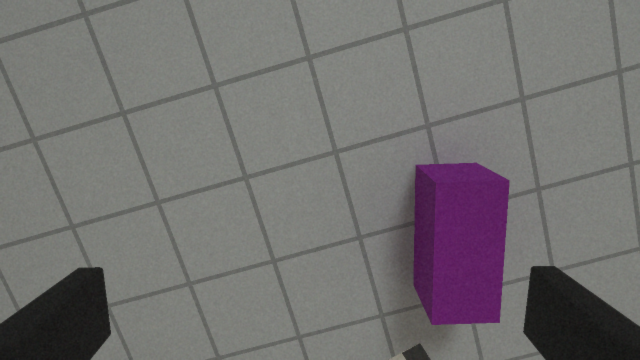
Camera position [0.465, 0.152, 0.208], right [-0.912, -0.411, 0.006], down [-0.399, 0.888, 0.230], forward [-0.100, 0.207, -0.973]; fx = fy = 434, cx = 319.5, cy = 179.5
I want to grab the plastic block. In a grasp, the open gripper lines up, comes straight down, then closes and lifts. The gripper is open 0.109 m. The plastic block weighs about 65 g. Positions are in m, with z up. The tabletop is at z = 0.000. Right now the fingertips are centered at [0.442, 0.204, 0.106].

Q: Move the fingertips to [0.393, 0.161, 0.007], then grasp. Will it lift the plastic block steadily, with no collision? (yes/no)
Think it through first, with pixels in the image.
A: Open fingertips: [333, 159] and [563, 159]
Their height above the table: 0.007 m
Way in: clear.
The fingers overlap it by 0.031 m from their tips.
Width at the pads: 0.029 m
Once gripped, the pads press on it head-on.
Weight: about 65 g
Center of mass: [455, 239], 0.031 m horizontally from the middle of where it's gripped
The pads can hold that.
Answer: yes
